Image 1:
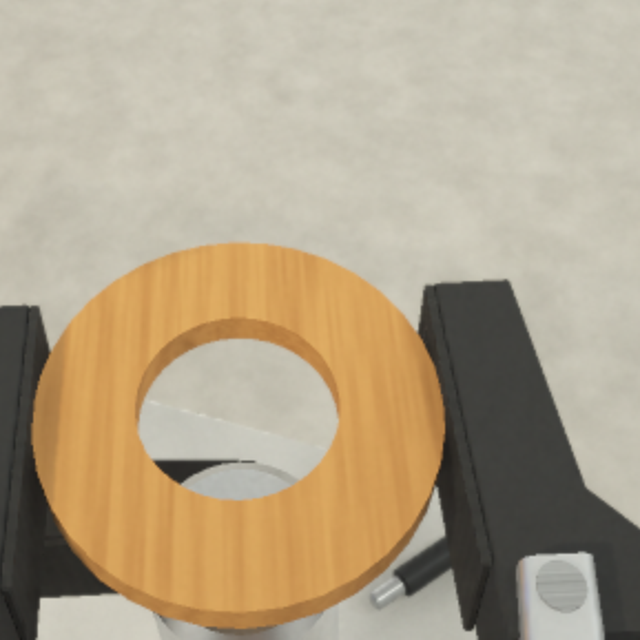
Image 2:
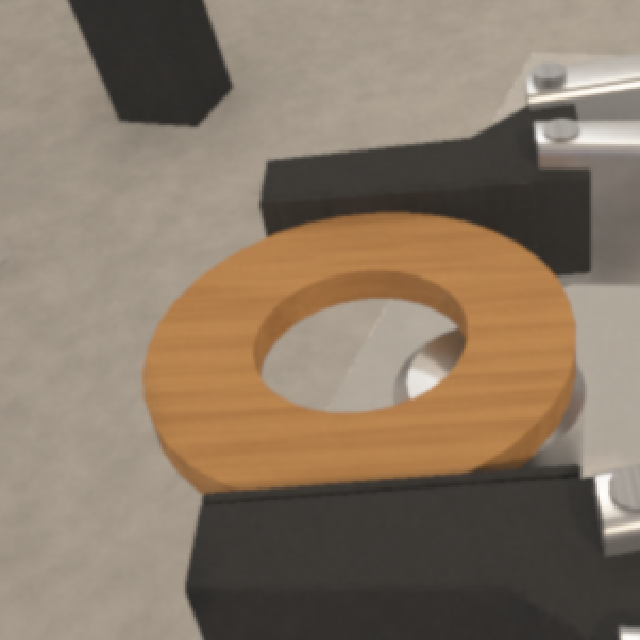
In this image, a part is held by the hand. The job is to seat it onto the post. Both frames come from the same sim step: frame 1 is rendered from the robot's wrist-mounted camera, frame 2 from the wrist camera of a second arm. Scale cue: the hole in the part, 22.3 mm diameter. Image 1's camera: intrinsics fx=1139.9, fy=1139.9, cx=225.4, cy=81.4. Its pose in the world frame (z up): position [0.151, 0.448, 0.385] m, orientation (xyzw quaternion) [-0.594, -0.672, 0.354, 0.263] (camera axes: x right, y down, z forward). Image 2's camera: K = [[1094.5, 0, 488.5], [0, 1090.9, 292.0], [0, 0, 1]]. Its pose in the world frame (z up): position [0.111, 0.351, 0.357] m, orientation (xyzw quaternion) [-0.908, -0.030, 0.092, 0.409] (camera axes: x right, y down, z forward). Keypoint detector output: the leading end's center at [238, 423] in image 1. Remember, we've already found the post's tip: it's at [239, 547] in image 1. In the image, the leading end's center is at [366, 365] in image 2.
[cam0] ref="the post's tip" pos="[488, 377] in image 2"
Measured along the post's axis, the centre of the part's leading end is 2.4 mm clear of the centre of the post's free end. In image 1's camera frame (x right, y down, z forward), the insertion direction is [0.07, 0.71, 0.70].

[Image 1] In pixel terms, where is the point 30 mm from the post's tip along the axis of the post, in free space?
[219, 398]
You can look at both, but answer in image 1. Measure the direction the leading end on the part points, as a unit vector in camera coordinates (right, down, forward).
[0.03, 0.73, 0.68]
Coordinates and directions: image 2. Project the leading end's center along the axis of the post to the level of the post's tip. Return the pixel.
[368, 381]
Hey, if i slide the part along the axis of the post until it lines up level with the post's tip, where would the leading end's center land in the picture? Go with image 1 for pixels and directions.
[239, 433]
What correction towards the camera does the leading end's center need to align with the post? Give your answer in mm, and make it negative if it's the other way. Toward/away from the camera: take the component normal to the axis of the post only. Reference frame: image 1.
12.9
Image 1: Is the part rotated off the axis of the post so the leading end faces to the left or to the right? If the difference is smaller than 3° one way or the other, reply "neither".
neither
